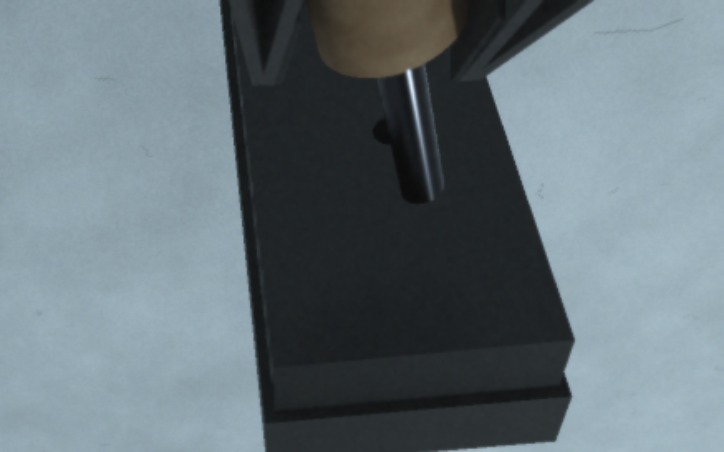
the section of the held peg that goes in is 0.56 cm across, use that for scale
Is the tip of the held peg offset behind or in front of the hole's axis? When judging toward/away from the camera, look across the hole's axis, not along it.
In front

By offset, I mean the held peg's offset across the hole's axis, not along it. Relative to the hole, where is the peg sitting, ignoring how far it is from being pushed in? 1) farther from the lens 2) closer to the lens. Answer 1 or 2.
2

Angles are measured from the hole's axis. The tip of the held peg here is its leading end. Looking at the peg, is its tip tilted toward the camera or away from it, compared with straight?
away

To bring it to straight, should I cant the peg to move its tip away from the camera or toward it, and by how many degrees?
Tip toward the camera, 4°

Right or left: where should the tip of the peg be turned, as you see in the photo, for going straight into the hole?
left

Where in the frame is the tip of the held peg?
(422, 188)

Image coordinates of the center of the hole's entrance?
(394, 130)

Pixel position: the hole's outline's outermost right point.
(417, 131)

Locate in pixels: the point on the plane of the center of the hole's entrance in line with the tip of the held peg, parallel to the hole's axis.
(413, 253)
